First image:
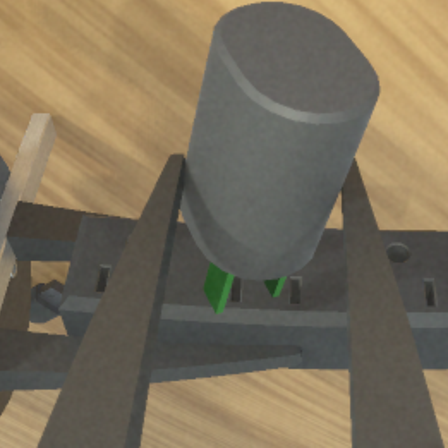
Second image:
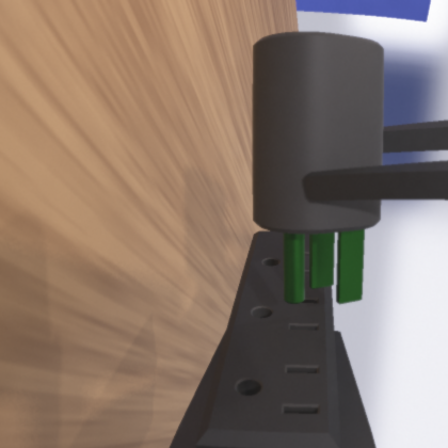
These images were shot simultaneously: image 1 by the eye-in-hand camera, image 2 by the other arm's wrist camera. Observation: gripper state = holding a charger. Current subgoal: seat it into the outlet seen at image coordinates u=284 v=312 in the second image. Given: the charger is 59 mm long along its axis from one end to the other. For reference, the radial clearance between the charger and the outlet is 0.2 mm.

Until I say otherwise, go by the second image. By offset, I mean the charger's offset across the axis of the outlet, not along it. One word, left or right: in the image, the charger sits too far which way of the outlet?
right
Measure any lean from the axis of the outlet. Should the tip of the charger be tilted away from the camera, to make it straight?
Yes
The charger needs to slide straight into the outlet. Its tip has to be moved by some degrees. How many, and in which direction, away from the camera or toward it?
11 degrees, away from the camera.
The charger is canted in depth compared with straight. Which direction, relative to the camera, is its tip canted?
Toward the camera
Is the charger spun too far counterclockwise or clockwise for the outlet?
Counterclockwise
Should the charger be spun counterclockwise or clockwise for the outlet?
Clockwise
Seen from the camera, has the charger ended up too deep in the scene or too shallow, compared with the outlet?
Too shallow
